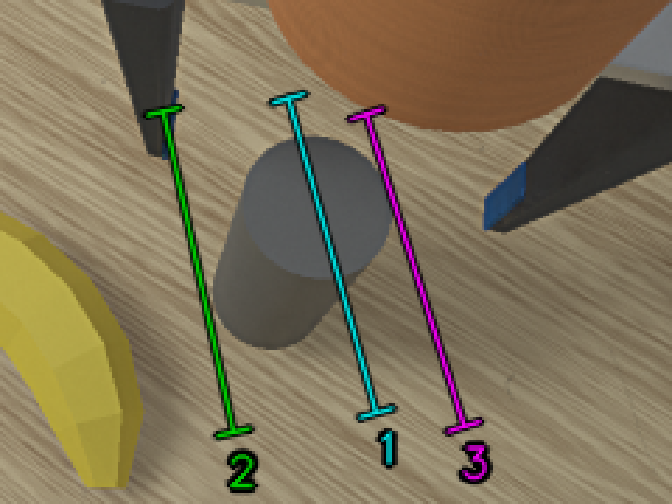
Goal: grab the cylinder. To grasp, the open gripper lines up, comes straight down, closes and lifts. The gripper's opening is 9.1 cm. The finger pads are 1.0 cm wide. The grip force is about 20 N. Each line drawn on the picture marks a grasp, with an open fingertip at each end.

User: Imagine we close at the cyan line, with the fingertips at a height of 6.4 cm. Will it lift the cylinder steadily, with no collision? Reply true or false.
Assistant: true
